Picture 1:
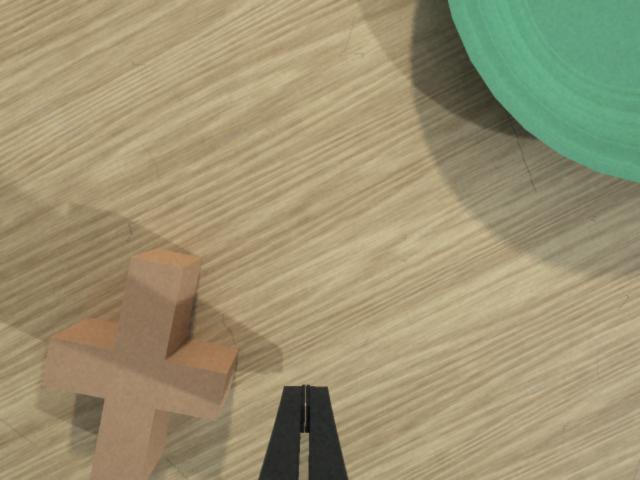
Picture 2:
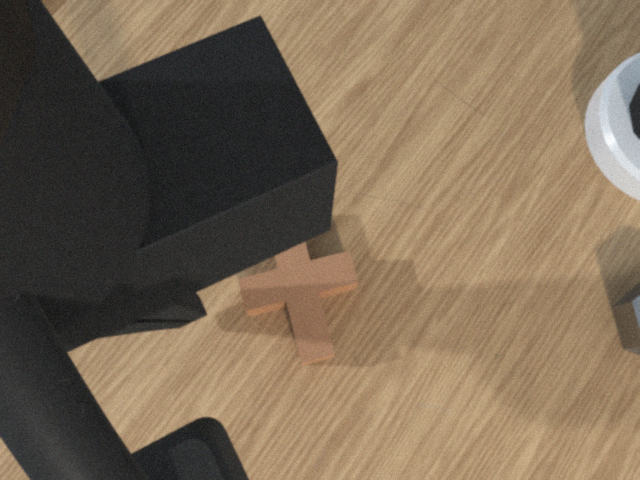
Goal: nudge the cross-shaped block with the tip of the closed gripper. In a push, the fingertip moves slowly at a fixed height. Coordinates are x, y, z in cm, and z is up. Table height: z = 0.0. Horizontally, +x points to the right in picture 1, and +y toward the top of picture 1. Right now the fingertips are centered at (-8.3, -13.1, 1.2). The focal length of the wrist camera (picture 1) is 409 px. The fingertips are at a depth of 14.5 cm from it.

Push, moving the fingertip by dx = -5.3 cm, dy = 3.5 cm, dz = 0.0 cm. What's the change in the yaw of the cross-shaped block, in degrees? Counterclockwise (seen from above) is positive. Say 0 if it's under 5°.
47
